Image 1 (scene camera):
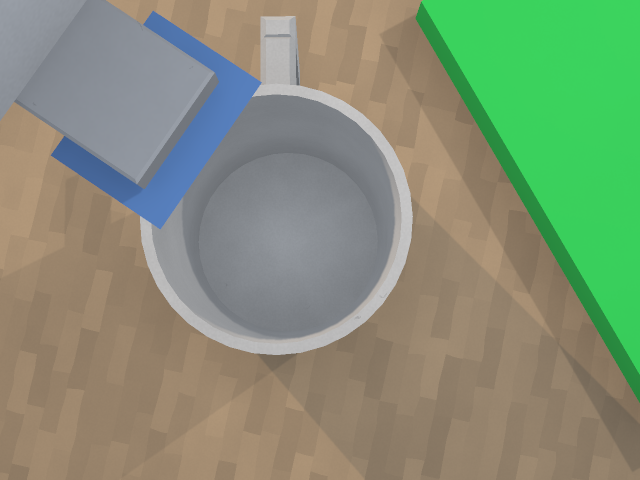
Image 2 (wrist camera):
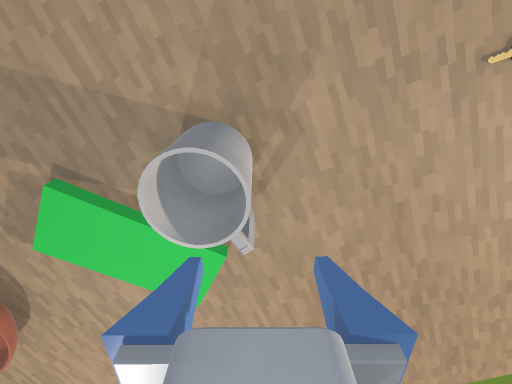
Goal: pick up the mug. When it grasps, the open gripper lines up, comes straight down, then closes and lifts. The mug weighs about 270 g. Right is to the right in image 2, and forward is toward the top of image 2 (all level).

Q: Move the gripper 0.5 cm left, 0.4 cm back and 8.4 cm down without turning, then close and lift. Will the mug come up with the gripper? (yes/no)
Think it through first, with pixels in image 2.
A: Open fingertips: [216, 196] and [286, 195]
Their height above the table: 9.3 cm
Way in: clear.
The fingers overlap it by 0.8 cm from their tips.
Width at the pads: 0.3 cm
Once gripped, the pads press on it head-on.
Weight: about 270 g
Center of mass: [211, 179], 3.8 cm horizontally from the middle of where it's gripped
The pads can hold that.
Answer: yes

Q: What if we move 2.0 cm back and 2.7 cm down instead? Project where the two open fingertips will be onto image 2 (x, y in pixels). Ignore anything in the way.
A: [213, 260] and [302, 260]

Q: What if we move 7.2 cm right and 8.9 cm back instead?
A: [327, 374] and [414, 374]

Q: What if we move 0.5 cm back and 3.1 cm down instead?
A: [212, 236] and [303, 235]

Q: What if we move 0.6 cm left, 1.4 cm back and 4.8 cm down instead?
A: [208, 232] and [288, 232]

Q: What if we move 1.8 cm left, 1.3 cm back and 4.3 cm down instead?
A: [188, 235] and [271, 234]

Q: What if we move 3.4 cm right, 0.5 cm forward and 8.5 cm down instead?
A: [266, 185] and [337, 184]

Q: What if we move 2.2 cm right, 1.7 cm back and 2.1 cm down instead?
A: [248, 262] and [341, 262]

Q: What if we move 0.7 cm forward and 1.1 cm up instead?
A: [196, 268] and [320, 267]
